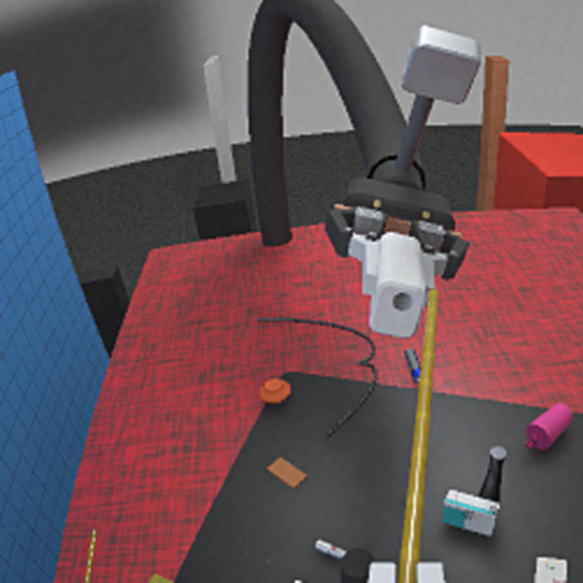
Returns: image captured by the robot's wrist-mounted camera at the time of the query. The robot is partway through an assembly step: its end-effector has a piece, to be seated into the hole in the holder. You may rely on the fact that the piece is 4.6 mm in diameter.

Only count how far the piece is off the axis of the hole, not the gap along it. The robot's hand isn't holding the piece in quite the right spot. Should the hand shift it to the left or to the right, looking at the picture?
It should shift it to the left.

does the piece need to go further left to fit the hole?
yes

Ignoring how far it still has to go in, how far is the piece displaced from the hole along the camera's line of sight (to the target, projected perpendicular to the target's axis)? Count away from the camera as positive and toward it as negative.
-5.6 mm

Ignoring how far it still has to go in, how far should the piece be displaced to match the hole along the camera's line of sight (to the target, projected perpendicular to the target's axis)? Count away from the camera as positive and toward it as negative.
+5.6 mm

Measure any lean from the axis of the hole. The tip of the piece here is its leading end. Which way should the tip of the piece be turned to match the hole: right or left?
Left

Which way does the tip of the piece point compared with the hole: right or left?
Right
